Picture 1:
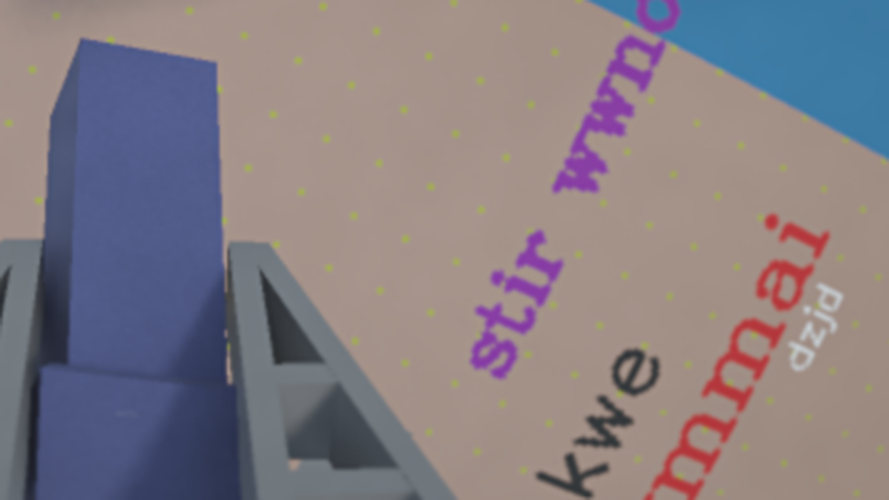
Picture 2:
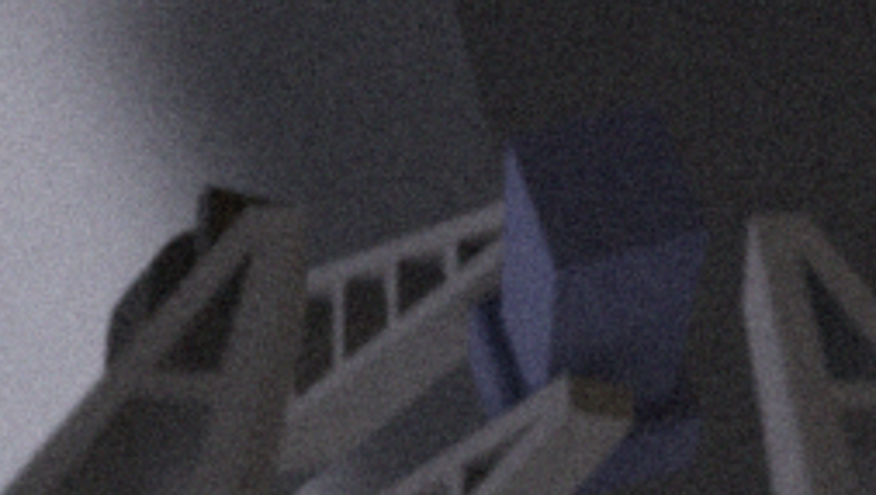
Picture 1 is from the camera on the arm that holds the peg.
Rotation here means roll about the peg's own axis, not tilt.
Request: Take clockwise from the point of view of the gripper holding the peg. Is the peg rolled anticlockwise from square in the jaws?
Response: No
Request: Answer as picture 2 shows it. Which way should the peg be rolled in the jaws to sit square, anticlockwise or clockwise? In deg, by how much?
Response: Clockwise, 15°
